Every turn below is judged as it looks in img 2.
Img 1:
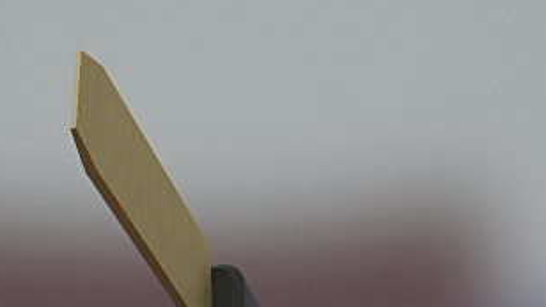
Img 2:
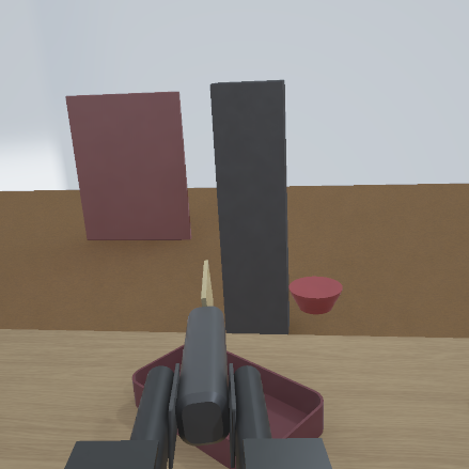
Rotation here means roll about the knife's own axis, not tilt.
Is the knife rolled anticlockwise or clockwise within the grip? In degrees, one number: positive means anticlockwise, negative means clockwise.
8
